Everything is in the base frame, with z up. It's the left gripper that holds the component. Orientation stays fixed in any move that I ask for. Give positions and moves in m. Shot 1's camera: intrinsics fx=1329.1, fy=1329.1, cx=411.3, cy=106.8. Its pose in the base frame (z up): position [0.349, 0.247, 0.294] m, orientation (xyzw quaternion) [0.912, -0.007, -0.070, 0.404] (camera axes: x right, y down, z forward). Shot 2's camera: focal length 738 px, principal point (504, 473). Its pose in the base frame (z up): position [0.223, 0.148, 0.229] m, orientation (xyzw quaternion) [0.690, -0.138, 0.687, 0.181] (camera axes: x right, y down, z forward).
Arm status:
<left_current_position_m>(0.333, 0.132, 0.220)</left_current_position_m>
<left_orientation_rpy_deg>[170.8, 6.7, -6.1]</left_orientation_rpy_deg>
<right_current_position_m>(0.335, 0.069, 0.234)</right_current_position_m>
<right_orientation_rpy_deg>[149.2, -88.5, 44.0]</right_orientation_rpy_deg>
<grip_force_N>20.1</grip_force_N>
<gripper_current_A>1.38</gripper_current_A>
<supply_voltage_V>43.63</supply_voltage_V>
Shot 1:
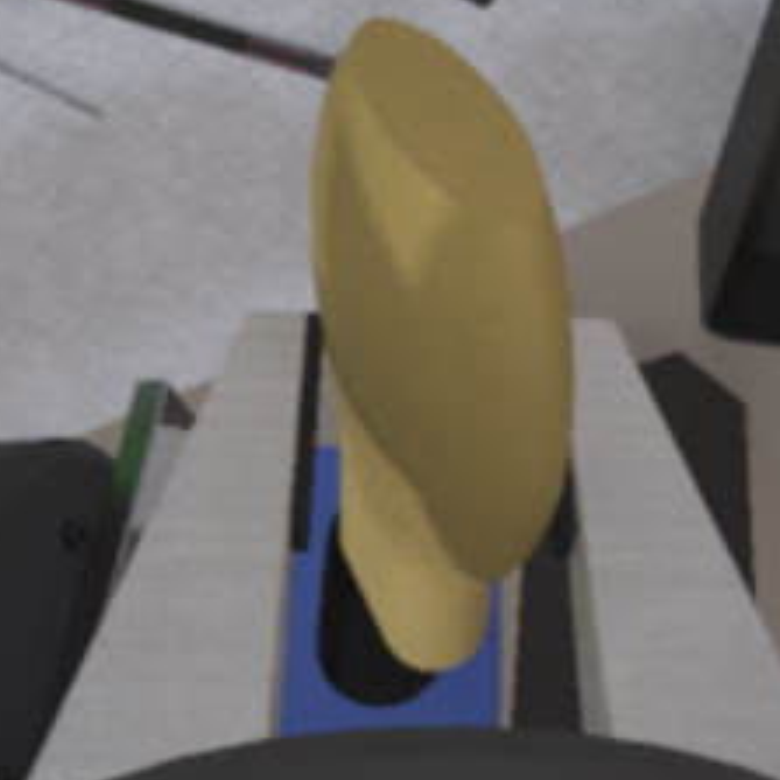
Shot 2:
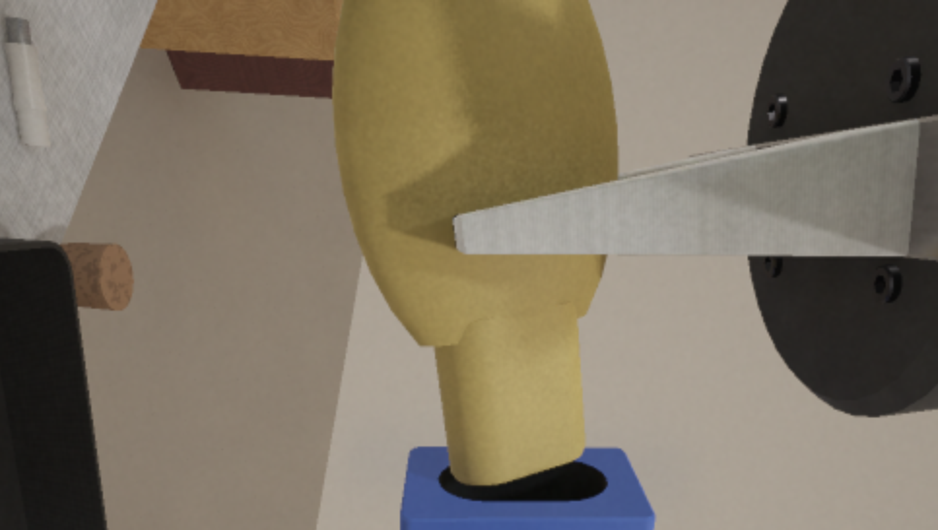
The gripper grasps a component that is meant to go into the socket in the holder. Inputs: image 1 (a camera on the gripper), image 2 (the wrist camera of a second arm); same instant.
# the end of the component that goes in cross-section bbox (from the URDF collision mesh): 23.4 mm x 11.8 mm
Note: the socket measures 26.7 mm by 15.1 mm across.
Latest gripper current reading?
1.38 A
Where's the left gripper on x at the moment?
0.333
